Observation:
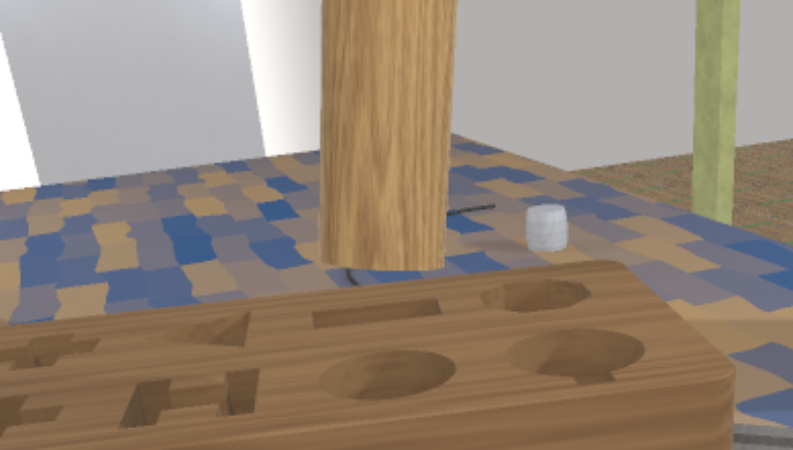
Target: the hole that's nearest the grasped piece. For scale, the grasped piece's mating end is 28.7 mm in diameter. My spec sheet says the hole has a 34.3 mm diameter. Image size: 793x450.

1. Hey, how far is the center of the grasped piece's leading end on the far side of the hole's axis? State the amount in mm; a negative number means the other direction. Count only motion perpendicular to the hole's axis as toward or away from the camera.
-5.7

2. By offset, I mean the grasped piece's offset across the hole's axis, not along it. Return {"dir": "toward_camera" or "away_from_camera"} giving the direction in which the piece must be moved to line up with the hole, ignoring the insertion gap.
{"dir": "away_from_camera"}

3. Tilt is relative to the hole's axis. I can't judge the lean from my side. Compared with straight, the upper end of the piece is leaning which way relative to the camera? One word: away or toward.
away

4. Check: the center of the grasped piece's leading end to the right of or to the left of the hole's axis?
right

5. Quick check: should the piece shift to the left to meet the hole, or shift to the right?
It should shift to the left.

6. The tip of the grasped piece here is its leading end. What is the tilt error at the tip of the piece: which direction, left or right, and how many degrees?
Left, 9°

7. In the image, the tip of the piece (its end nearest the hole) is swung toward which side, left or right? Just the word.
left

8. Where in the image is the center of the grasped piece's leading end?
(382, 262)

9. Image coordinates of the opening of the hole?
(387, 373)

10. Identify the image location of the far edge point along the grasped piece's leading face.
(379, 254)

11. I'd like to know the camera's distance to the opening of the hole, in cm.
25.6 cm

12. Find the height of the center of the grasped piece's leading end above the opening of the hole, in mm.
29.3

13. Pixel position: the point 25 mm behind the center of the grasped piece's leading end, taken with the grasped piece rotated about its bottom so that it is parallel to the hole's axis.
(368, 149)

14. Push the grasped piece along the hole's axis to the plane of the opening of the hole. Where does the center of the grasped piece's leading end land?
(395, 380)
